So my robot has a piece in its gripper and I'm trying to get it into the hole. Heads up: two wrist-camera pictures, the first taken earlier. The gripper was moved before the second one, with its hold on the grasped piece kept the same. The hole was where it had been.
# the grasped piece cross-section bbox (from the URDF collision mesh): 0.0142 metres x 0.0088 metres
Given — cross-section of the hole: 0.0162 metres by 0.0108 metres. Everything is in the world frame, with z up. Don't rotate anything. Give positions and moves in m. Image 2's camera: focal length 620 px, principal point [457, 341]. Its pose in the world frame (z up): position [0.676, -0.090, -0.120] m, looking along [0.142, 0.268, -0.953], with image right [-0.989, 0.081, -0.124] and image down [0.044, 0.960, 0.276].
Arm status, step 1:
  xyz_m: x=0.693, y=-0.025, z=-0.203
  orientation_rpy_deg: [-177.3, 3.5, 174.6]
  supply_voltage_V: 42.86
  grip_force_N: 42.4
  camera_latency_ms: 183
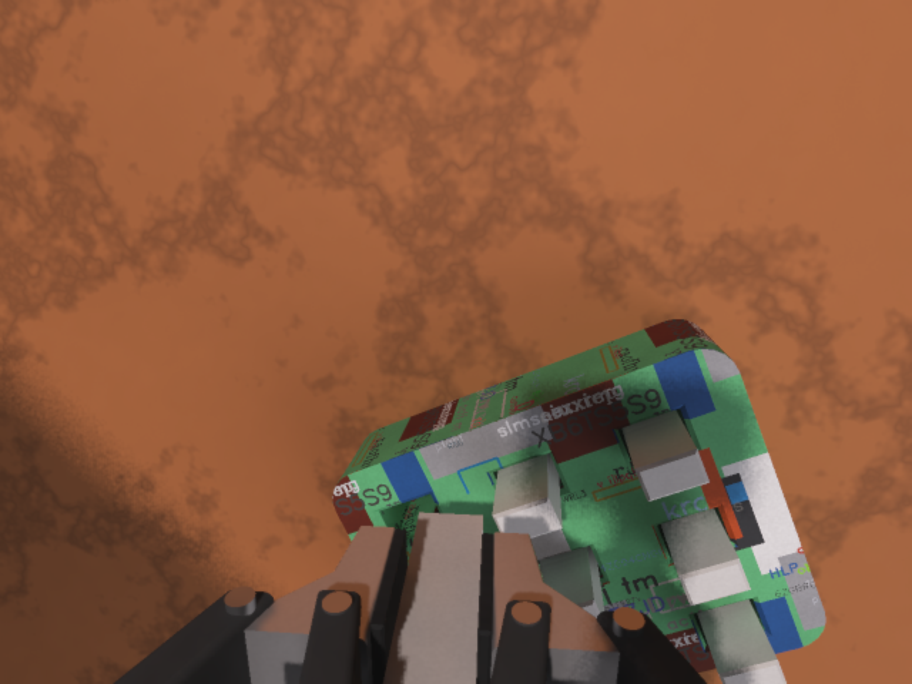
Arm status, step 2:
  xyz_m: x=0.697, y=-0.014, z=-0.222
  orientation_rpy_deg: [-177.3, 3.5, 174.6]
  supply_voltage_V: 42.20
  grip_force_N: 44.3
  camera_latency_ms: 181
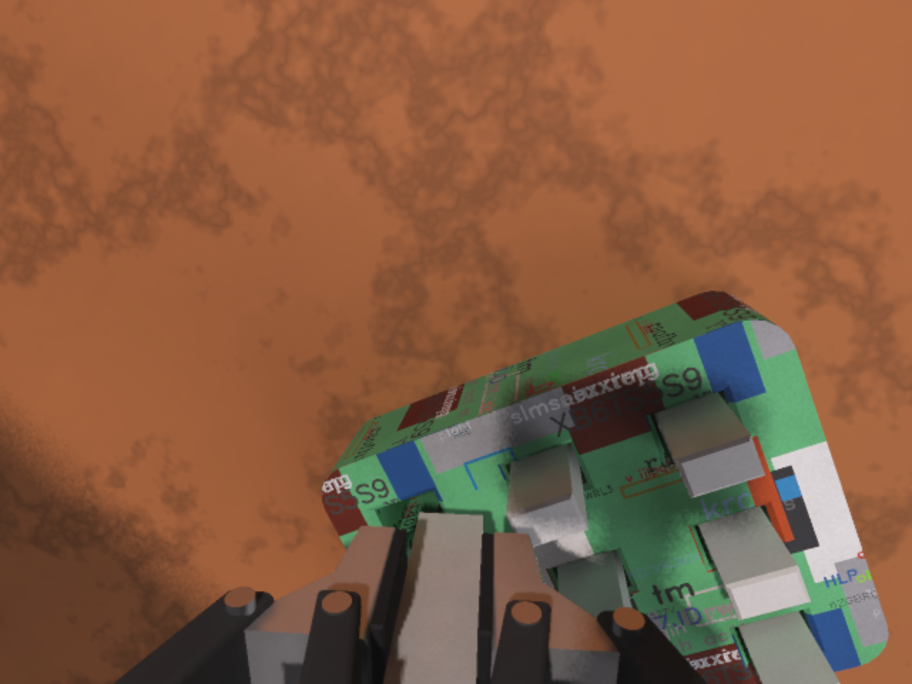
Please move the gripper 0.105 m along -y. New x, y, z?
x=0.697, y=-0.119, z=-0.222
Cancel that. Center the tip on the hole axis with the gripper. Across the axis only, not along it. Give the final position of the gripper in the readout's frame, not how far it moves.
x=0.708, y=-0.010, z=-0.222
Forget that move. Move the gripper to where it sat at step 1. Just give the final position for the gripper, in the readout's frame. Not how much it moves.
x=0.693, y=-0.025, z=-0.203
